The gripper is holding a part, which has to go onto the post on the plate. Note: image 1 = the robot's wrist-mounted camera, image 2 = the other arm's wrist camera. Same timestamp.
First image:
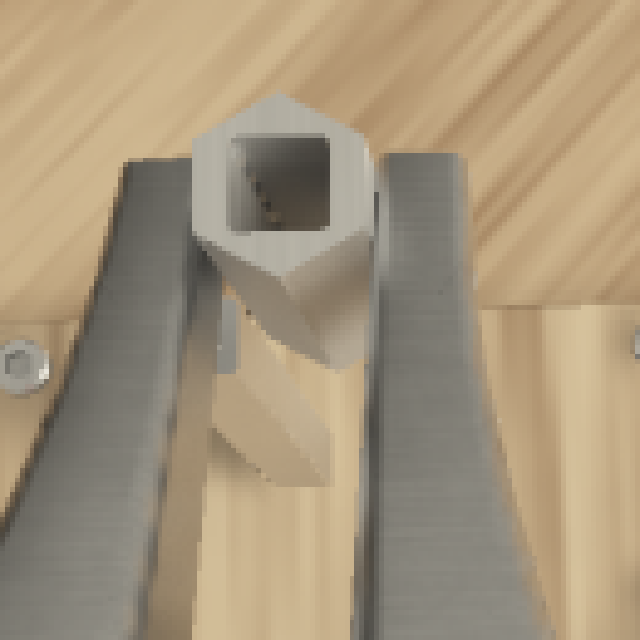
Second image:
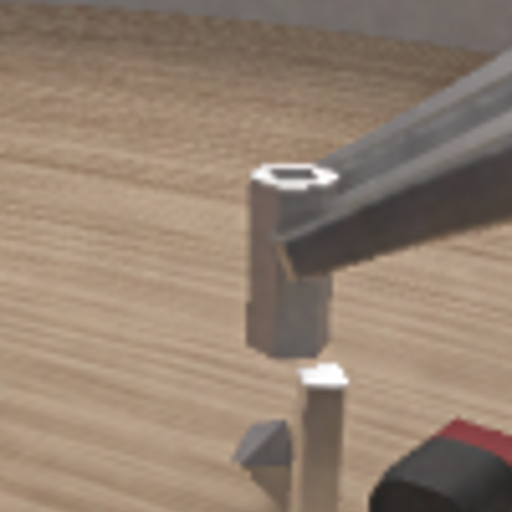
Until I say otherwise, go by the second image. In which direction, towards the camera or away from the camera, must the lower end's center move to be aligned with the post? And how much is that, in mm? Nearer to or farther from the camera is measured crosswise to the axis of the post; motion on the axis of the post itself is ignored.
10.4 mm towards
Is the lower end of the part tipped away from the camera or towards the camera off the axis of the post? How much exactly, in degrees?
0.1 degrees away
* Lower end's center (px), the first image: [337, 297]
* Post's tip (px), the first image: [198, 337]
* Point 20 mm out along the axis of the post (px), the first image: [135, 263]
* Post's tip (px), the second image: [321, 375]
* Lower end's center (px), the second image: [287, 346]
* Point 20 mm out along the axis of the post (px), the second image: [327, 247]
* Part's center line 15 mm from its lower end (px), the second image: [291, 255]
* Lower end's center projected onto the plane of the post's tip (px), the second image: [287, 347]
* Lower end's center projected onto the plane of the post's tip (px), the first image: [338, 297]
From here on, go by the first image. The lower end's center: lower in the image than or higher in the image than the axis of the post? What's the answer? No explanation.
Higher
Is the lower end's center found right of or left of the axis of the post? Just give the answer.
Right
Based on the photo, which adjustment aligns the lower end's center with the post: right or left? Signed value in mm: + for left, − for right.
11.1
